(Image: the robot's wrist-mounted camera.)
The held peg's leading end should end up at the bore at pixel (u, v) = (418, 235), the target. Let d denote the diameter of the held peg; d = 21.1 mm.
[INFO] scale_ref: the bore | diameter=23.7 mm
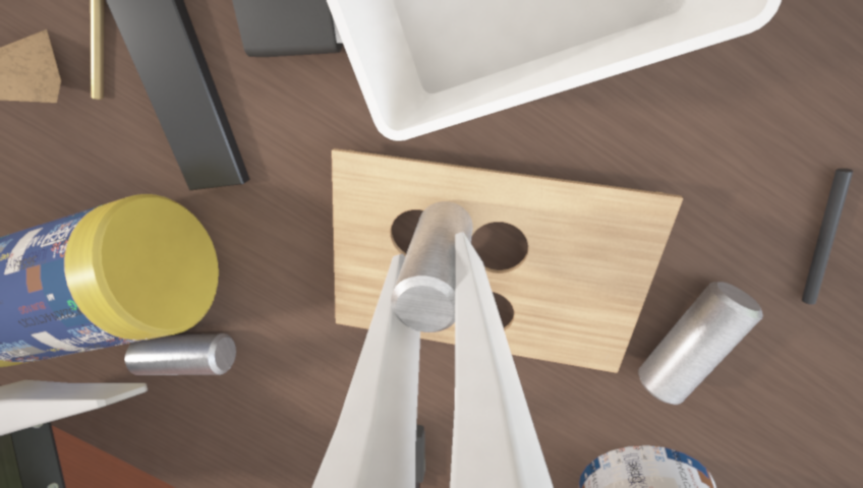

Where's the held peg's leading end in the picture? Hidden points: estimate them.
(446, 223)

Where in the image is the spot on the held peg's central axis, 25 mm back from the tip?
(438, 256)

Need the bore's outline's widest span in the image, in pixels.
58

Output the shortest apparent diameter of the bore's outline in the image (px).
50

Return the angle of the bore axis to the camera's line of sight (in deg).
29

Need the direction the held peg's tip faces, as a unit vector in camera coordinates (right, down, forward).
[0.14, -0.50, 0.86]

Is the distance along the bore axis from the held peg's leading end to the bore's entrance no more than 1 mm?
yes

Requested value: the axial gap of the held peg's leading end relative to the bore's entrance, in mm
1

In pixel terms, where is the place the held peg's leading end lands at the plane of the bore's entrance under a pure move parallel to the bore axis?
(446, 222)

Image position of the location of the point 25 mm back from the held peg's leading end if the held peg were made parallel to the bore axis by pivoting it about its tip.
(436, 253)

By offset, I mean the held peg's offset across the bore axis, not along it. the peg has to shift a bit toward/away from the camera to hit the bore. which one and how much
away, 10 mm

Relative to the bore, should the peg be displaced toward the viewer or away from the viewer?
Away from the viewer

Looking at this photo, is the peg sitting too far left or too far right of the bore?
It's sitting too far right.

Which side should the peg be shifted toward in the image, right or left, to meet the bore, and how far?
Left, 9 mm

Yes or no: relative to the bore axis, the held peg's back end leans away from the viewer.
yes

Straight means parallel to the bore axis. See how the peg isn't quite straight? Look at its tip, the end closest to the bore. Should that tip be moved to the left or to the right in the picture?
Right

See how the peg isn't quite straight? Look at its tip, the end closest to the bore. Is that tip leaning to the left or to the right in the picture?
Left
